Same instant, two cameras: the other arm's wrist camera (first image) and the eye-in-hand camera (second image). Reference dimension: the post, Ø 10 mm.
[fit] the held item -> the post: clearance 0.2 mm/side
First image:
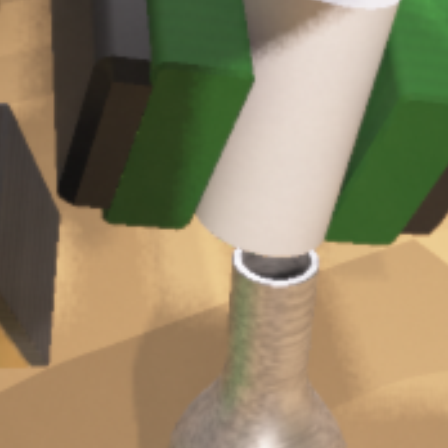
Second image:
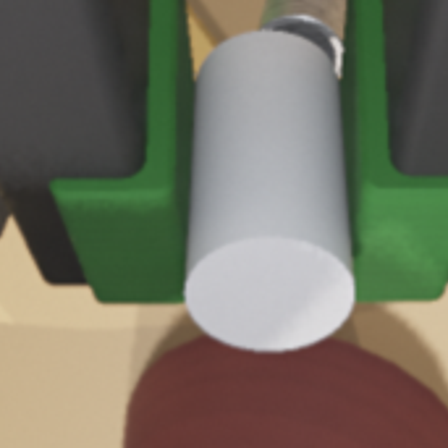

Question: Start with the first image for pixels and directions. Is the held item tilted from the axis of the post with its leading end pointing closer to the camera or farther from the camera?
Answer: closer
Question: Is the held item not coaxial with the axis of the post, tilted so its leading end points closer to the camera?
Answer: yes
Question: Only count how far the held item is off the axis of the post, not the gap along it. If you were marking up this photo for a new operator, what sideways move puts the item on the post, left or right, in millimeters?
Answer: Right, 2.3 mm
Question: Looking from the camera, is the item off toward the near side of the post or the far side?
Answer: Near side
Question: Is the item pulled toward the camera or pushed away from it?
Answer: pulled
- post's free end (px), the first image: (276, 258)
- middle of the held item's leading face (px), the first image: (259, 219)
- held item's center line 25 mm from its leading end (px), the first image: (317, 11)
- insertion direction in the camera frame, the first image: [-0.09, 0.80, 0.59]
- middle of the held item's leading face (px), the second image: (267, 88)
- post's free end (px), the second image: (298, 55)
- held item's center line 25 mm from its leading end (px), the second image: (269, 264)
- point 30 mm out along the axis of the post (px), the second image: (248, 260)
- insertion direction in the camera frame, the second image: [0.14, -0.75, 0.64]
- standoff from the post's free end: 5.7 mm
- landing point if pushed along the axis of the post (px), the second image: (276, 54)
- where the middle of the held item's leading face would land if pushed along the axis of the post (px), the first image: (255, 261)
